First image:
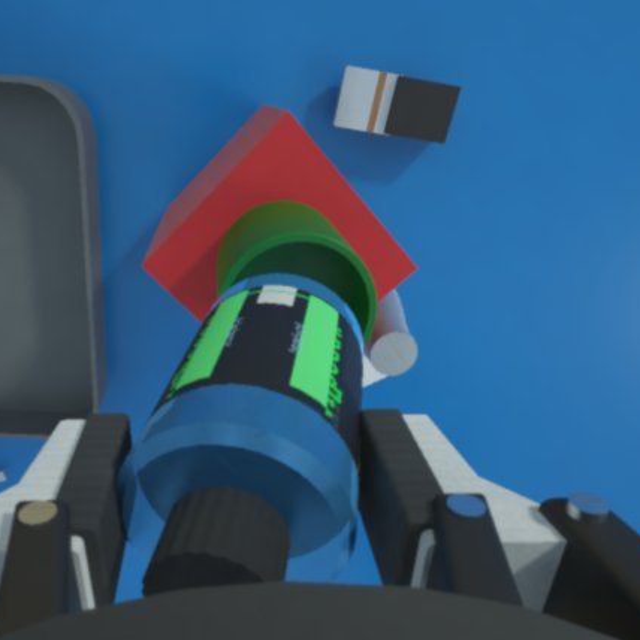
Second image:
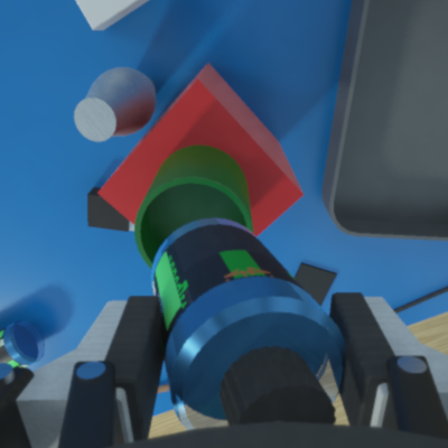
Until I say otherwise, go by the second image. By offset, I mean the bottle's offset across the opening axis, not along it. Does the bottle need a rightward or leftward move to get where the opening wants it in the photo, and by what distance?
Leftward, 6 mm
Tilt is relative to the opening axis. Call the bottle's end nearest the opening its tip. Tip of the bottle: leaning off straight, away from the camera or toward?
Away
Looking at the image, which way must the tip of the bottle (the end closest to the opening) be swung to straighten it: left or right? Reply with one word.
right
